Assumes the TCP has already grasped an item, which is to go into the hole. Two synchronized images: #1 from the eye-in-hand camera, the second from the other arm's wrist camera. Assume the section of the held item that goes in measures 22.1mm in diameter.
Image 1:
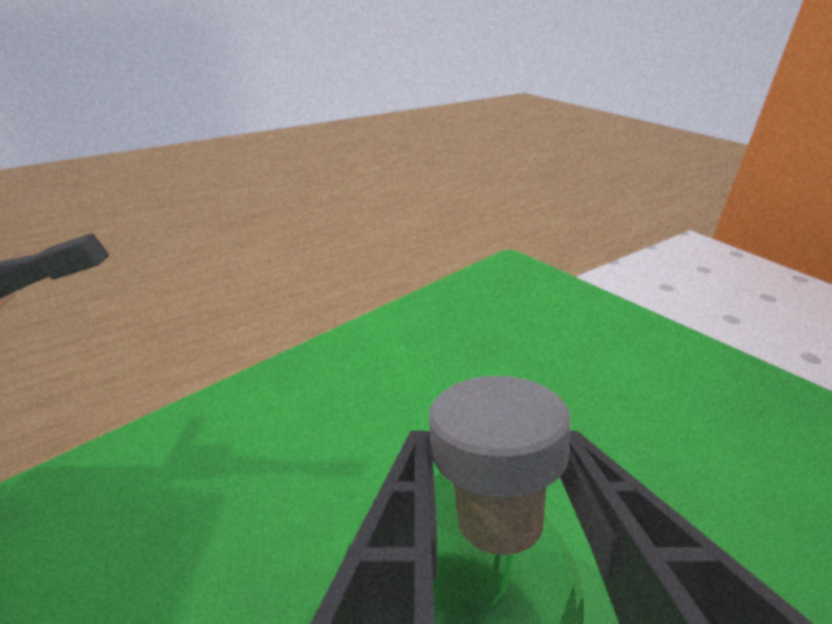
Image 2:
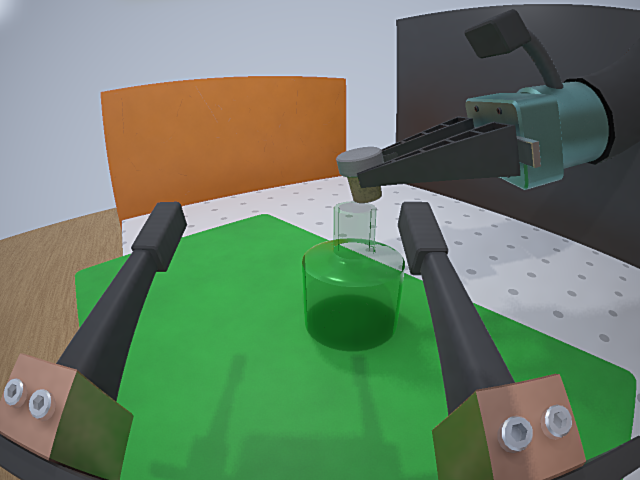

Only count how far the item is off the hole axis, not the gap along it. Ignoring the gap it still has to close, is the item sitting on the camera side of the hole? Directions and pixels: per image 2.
No
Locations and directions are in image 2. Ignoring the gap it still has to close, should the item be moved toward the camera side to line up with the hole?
Yes
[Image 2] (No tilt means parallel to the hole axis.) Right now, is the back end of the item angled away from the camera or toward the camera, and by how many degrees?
Toward the camera, 6 degrees
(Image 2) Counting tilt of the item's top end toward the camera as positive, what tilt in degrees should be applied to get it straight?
-6°
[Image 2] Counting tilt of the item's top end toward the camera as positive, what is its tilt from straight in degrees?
6°
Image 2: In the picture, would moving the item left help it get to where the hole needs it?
Yes
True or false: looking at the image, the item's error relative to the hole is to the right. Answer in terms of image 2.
True
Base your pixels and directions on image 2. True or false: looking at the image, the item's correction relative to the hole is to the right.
False
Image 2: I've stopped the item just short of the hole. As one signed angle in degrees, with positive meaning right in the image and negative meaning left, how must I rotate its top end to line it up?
12°
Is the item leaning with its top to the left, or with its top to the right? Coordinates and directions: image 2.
Top to the left
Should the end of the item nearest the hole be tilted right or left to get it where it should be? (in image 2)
left
